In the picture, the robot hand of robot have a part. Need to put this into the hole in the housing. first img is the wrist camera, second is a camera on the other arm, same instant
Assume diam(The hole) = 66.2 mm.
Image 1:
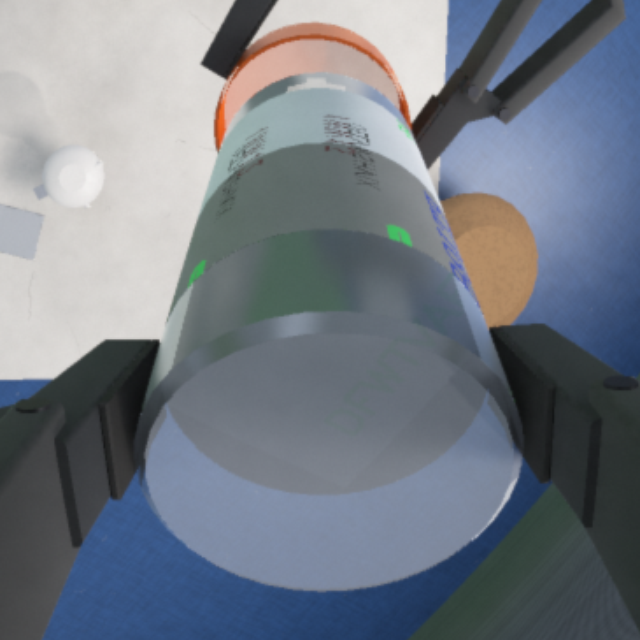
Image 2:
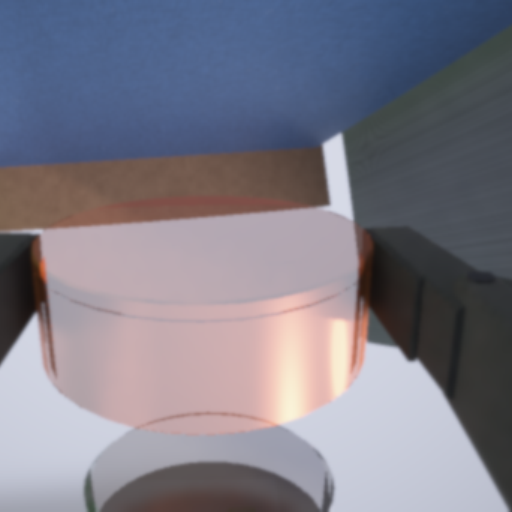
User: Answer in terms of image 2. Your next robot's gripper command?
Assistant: It's lined up and straight, so slide it straight in.
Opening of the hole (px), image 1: (312, 132)
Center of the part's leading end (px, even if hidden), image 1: (318, 167)
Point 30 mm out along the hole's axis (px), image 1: (312, 163)
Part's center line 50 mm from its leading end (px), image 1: (321, 243)
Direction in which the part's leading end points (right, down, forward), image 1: [-0.03, -0.46, 0.89]
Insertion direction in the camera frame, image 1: [-0.03, -0.46, 0.89]
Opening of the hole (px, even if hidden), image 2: (203, 343)
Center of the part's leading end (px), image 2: (208, 475)
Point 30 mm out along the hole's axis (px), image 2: (204, 453)
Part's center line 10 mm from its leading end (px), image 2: (209, 504)
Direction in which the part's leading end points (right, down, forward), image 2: [-0.02, -0.99, -0.17]
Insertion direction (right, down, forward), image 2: [-0.02, -0.99, -0.17]
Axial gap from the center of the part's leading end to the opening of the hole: 36 mm
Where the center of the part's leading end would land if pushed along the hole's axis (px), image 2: (207, 347)
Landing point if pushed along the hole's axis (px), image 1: (316, 130)
